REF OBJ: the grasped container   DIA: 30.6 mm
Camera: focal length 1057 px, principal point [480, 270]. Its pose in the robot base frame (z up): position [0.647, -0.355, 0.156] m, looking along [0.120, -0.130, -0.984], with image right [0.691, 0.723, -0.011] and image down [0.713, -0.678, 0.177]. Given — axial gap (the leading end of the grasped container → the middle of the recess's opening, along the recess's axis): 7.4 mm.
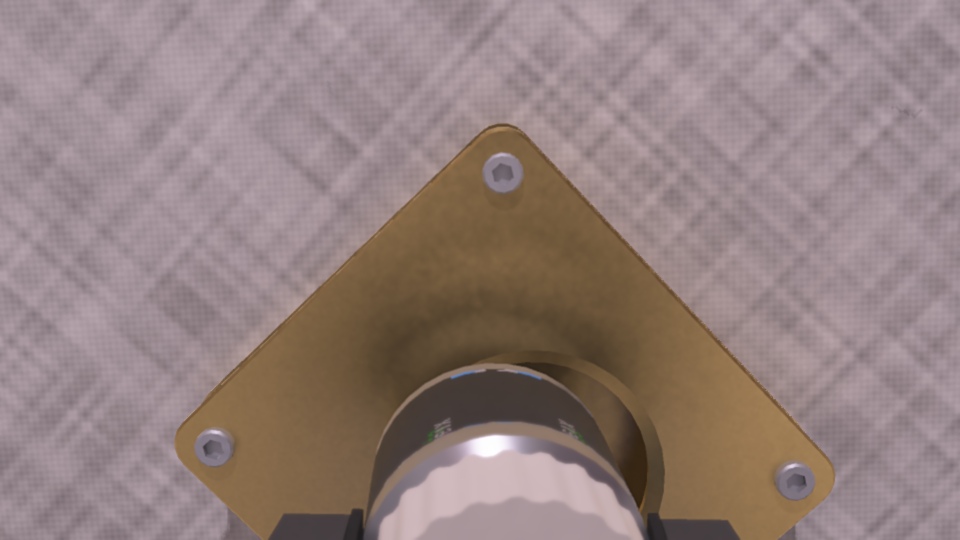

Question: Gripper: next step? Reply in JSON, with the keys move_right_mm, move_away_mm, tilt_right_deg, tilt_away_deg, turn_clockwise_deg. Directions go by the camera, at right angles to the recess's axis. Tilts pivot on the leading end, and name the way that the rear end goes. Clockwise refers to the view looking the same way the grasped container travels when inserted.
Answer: {"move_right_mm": 5.6, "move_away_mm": 4.0, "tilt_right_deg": -3, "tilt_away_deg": 0, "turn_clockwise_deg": 0}
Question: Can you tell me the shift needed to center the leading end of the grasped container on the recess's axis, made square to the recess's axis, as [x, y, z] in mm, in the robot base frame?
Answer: [6.7, 1.6, 0.0]
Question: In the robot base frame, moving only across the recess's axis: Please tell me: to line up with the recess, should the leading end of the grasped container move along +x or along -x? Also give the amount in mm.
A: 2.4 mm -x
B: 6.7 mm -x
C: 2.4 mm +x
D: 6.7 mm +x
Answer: D
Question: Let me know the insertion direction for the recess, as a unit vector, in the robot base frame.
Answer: [0.00, 0.00, -1.00]
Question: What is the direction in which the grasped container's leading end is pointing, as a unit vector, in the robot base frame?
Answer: [-0.04, -0.04, -1.00]
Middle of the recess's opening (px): [532, 478]
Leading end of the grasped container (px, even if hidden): [491, 472]
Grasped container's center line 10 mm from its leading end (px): [495, 502]
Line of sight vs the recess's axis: 21 degrees
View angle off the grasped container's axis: 21 degrees
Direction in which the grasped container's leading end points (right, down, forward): [-0.04, -0.18, 0.98]
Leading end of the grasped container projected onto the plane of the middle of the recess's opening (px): [491, 452]
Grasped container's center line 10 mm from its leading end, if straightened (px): [490, 502]
